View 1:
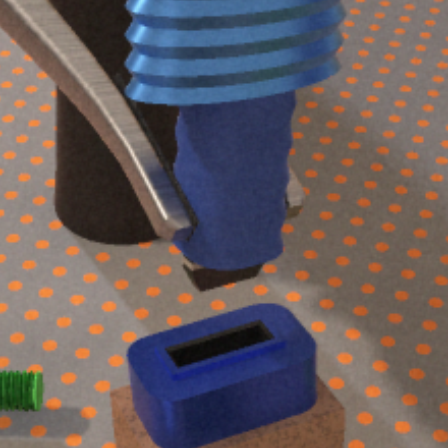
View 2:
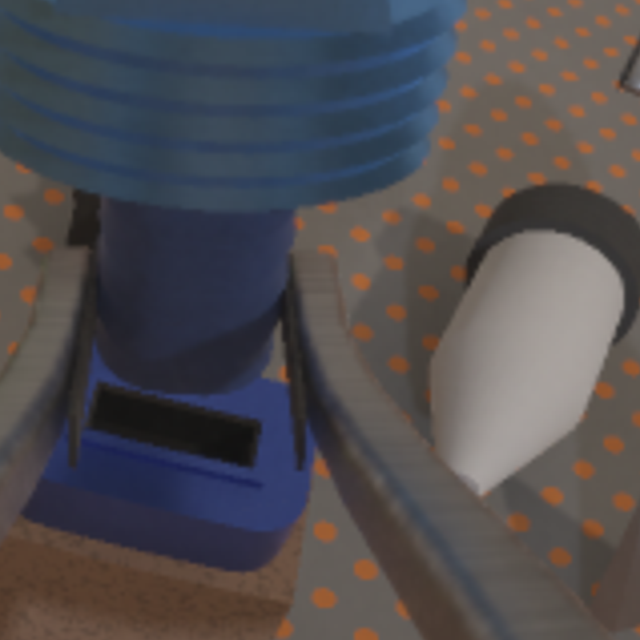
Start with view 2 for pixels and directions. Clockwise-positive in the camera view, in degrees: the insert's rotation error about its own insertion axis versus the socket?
-8.6°
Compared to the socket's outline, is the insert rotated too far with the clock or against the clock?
against
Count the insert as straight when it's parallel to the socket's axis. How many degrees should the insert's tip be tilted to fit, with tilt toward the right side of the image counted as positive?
-6.9°
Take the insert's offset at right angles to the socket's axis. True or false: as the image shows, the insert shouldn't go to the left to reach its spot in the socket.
True
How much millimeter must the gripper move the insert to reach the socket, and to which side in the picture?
1.9 mm to the right
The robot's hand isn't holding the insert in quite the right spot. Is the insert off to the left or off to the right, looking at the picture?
It's off to the left.
